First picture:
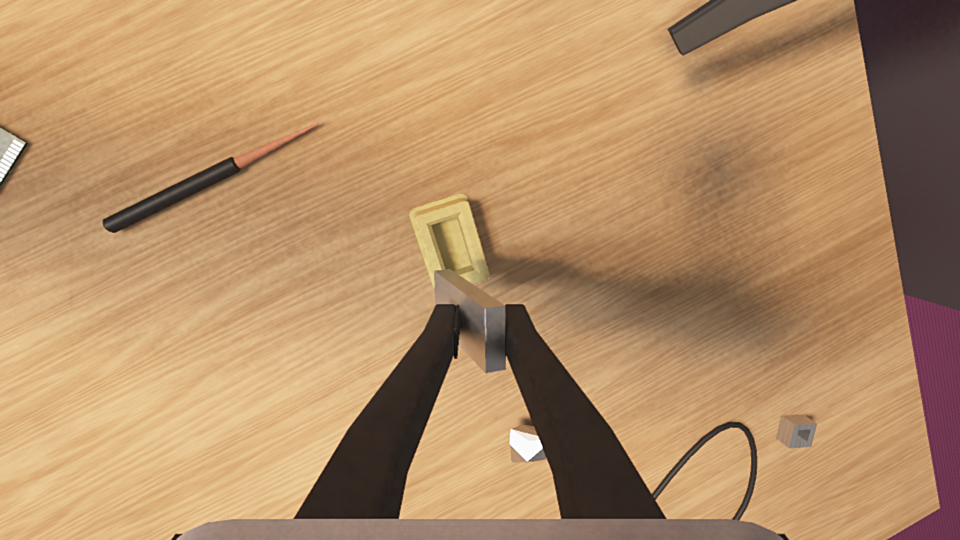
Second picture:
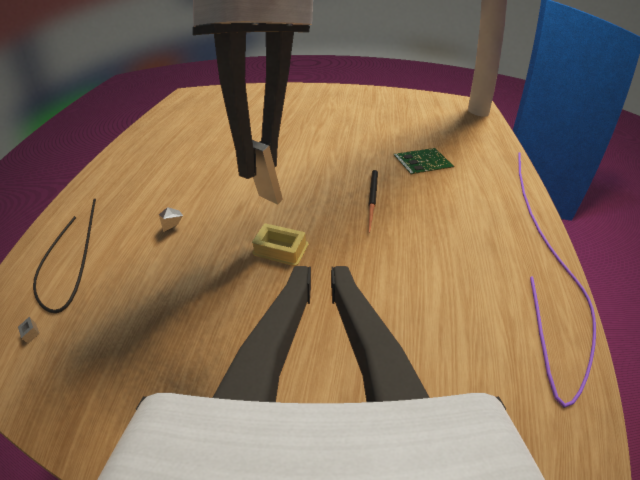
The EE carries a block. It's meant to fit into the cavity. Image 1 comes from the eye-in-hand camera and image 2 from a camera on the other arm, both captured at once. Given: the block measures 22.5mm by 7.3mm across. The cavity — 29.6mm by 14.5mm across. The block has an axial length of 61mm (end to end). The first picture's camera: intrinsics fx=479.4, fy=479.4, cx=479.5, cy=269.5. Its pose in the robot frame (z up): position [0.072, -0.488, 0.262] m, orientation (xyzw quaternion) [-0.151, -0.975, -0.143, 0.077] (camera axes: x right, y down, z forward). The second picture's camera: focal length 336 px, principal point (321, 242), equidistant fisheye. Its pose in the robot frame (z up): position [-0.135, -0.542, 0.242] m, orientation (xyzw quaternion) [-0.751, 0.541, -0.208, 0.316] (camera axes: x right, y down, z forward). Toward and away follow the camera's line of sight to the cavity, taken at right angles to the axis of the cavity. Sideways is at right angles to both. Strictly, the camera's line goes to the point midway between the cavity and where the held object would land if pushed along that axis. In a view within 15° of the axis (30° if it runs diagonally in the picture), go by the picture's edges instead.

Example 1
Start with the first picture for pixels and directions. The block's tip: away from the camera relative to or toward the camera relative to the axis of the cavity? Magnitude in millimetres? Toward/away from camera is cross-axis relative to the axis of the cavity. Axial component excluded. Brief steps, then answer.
The first picture: leading end at (442, 294), cavity at (453, 248)
The second picture: leading end at (270, 197), cavity at (278, 237)
Let g be the gap along the axis, d the offset away from the first picture's camera, and s the offset to the right in the first picture
s ≈ -14.6 mm
In the first picture it looks 14.0 mm out along the axis: 0.26 g + 0.96 d + 0.11 s = 14.0
In the second picture it looks 35.6 mm out along the axis: 0.72 g + 0.26 d - 0.64 s = 35.6
Solving: g = 33.9 mm, d = 7.1 mm
Final answer: away, 7.1 mm
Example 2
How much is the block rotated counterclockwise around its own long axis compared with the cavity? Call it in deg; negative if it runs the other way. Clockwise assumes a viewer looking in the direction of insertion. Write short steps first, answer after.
Across its leading end, its midline runs from (434, 295) to (450, 293)
Matched to the cavity, that would run from (434, 297) to (450, 291)
So it's rolled about 16° clockwise
Final answer: -16
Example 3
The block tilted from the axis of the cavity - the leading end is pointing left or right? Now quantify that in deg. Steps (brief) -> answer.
Leading end at (442, 294)
50 mm back along its center line: (483, 329)
If it were straight, that would be at (460, 338)
The difference has a component of 25.0 px right
At about 2.91 px/mm, that's 25.0 / 2.91 = 8.6 mm
Its tail end leans asin(8.6 / 50) = 10° that way, so its leading end points left
Final answer: left, 10°
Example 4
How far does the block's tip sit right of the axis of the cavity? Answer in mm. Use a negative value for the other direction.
-14.6
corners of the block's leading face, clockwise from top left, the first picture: (433, 270), (449, 268), (451, 317), (435, 319)
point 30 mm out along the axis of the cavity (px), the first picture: (463, 263)
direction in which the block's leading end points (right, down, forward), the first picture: [-0.36, -0.20, 0.91]
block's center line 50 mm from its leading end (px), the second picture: (258, 154)
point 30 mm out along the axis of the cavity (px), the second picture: (274, 212)
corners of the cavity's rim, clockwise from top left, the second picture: (267, 228), (296, 235), (290, 246), (260, 239)
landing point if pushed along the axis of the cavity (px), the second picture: (275, 225)
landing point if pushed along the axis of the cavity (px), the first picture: (434, 274)
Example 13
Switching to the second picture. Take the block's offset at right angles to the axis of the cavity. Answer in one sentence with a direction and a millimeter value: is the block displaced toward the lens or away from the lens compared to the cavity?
It is displaced 16.2 mm away from the lens.
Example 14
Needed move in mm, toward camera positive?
16.2 mm
